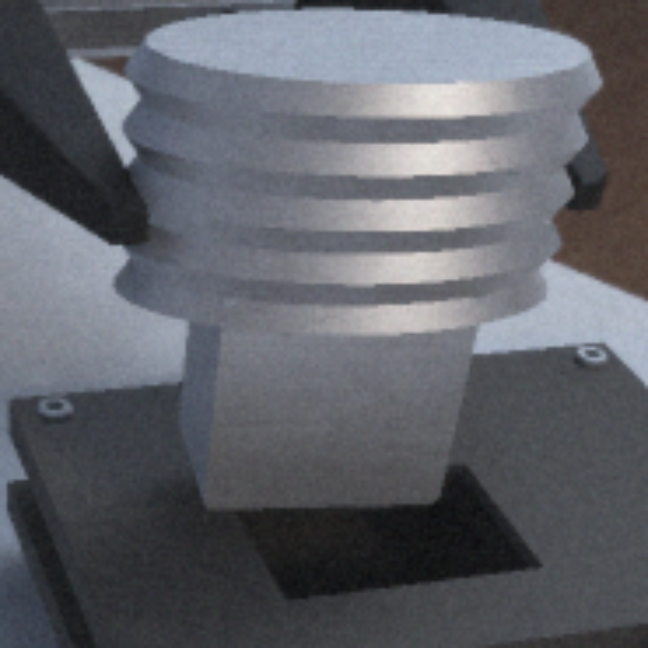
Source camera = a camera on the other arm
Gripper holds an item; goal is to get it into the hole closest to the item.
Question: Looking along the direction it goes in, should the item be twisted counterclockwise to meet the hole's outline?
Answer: Yes.
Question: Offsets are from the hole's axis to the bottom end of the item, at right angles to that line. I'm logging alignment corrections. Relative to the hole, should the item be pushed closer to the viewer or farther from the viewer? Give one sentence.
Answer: It should be pushed closer to the viewer.
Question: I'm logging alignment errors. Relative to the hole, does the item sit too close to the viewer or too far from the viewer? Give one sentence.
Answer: It sits too far from the viewer.
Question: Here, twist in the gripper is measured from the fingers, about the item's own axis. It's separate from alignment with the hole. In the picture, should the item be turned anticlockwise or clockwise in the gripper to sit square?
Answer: anticlockwise
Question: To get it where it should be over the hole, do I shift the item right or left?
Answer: right
